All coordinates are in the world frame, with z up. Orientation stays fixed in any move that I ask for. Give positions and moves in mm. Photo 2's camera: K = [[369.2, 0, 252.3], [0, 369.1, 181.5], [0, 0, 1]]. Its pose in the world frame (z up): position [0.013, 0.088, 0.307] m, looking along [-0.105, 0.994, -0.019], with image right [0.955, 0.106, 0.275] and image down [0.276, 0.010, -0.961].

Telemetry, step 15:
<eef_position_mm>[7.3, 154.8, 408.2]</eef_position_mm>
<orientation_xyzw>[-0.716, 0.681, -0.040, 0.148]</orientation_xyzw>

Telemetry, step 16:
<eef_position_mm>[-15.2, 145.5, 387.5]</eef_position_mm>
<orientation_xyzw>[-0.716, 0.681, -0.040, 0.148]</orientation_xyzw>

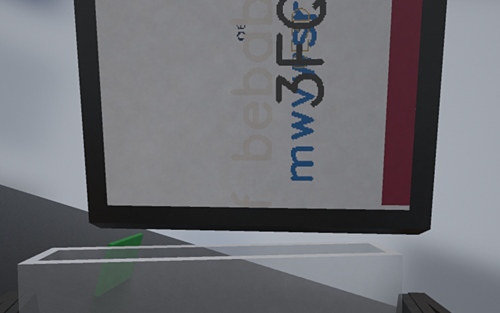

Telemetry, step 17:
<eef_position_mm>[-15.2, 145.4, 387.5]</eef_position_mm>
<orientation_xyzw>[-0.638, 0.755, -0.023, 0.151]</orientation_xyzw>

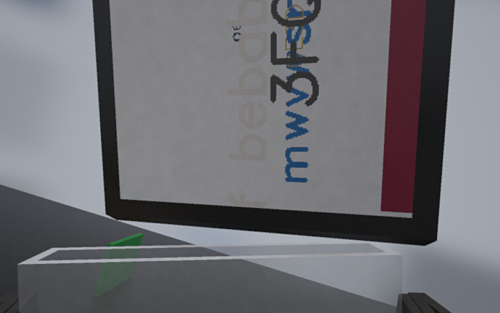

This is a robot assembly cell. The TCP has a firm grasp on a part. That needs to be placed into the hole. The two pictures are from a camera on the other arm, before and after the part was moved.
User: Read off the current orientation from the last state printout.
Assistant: [-0.638, 0.755, -0.023, 0.151]

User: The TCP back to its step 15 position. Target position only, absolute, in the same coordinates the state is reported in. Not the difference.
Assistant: [7.3, 154.8, 408.2]
